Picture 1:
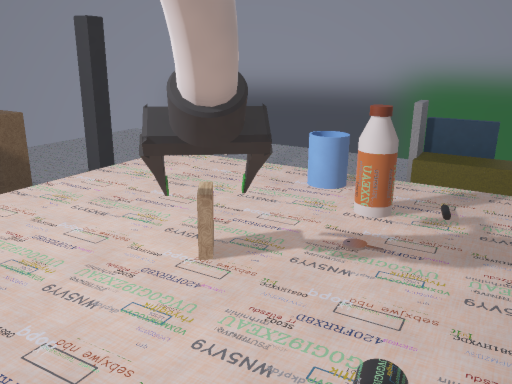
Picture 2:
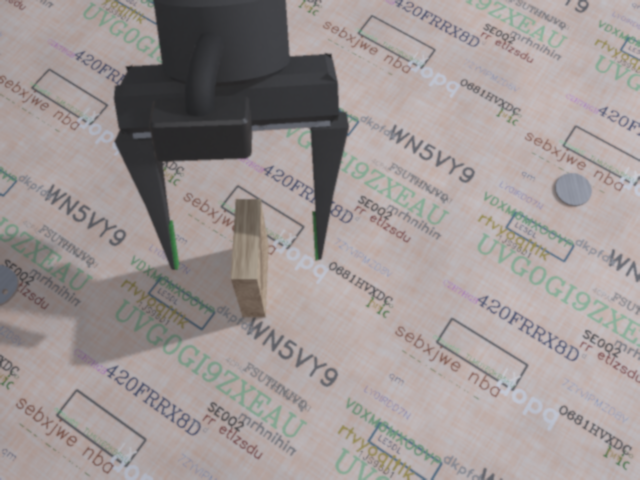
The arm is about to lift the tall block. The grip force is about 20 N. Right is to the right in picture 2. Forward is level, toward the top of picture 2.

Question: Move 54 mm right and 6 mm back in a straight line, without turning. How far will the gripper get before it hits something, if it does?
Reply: About 34 mm
